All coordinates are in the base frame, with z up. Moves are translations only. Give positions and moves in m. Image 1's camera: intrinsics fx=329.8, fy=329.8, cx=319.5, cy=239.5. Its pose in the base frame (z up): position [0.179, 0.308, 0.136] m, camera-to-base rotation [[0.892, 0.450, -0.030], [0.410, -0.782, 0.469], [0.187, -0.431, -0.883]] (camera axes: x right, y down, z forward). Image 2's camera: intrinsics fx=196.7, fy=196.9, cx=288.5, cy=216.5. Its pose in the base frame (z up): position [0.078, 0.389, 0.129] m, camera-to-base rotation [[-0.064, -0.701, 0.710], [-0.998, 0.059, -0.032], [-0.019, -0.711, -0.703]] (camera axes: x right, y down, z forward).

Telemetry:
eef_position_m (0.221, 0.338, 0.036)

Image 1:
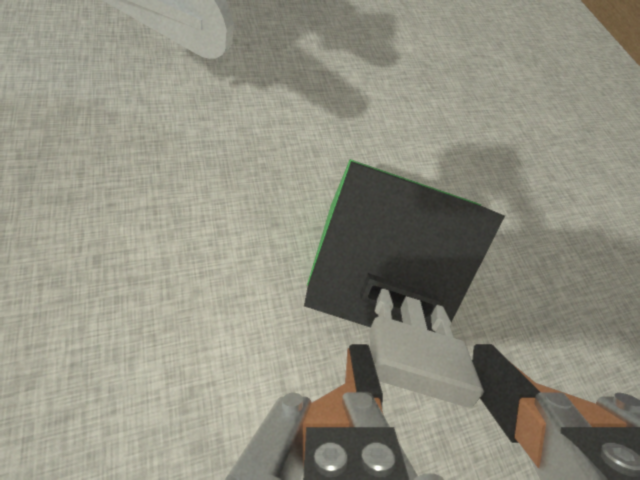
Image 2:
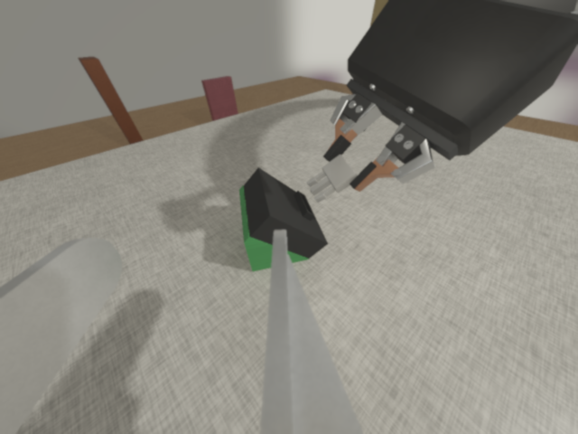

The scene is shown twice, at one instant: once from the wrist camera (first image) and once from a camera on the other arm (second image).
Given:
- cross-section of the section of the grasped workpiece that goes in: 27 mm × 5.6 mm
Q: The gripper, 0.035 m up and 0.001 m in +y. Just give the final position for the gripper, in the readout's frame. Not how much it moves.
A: (0.221, 0.339, 0.071)
